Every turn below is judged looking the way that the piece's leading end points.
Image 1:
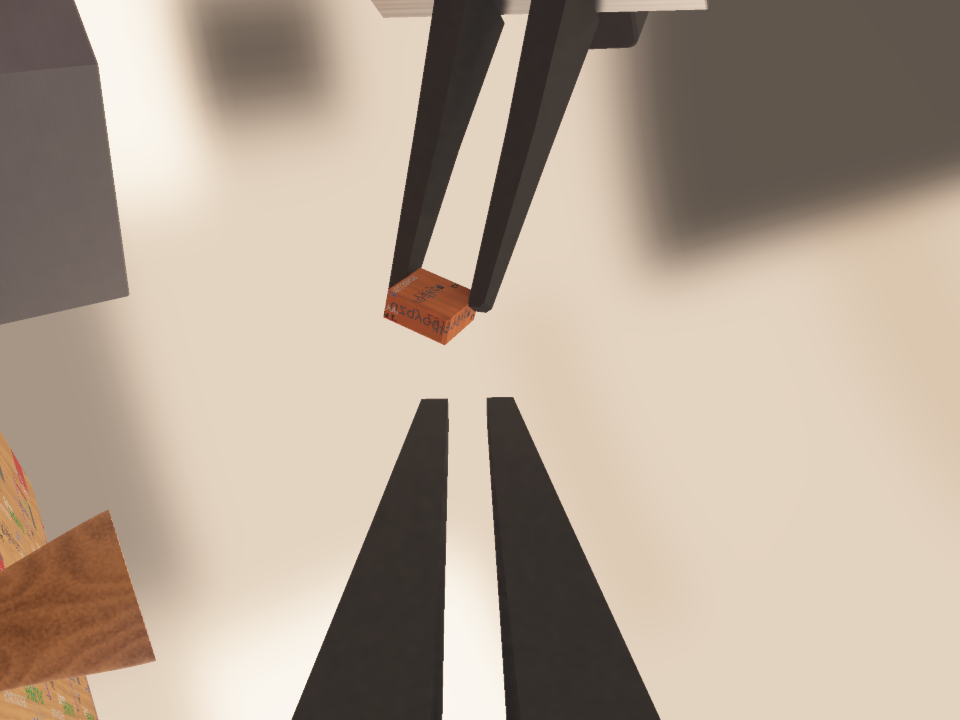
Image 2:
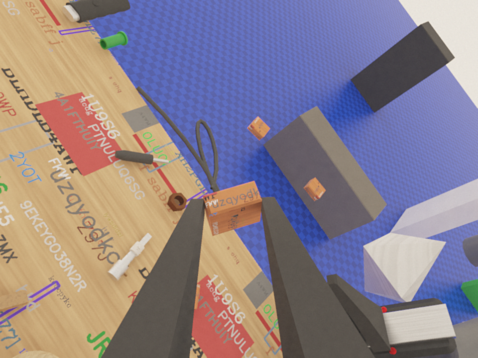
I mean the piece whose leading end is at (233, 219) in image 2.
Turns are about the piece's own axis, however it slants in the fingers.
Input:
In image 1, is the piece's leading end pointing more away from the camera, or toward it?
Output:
toward

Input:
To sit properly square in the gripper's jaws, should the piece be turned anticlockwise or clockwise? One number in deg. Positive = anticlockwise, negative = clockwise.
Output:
-17

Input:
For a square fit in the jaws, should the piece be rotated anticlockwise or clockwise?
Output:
clockwise
